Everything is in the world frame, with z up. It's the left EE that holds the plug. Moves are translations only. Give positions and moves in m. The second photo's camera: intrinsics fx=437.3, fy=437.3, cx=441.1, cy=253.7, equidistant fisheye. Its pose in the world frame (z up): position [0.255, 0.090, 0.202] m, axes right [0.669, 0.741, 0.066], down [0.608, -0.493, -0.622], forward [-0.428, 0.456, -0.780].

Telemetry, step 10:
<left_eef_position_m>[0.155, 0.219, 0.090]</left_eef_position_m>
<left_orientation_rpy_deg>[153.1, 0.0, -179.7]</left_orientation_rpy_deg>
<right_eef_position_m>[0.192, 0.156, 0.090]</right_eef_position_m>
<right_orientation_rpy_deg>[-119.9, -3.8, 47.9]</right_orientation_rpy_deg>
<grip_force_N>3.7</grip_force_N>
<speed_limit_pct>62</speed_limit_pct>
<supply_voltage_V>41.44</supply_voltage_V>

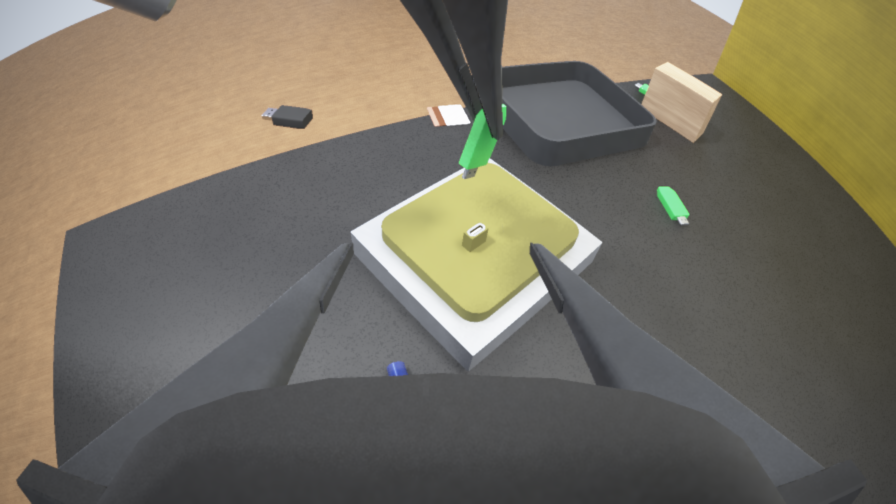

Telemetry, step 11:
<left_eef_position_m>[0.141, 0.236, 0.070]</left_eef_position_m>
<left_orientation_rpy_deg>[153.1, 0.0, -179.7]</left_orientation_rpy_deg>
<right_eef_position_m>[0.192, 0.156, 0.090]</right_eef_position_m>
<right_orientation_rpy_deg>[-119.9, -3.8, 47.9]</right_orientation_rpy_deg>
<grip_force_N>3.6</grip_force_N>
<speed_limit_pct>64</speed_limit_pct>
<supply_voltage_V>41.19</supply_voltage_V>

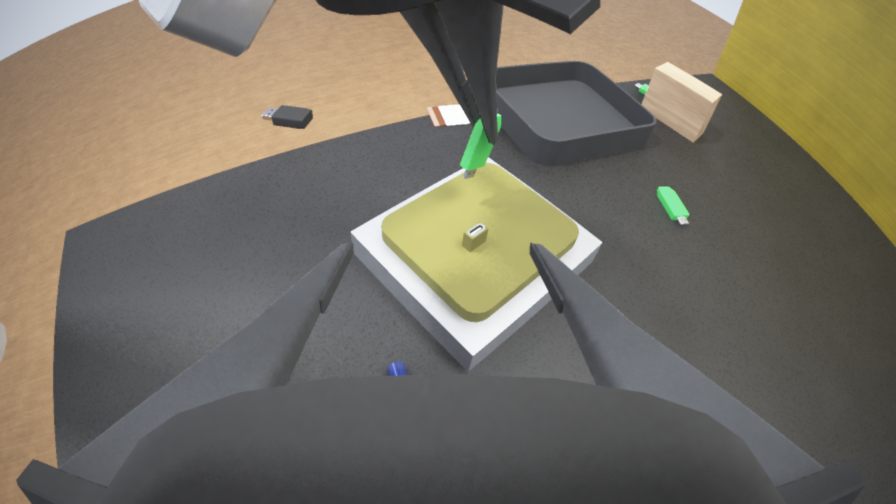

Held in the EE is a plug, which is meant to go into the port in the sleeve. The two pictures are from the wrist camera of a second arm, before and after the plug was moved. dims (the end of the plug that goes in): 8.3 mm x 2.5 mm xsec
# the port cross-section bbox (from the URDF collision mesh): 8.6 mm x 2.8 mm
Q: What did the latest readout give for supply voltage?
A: 41.19 V
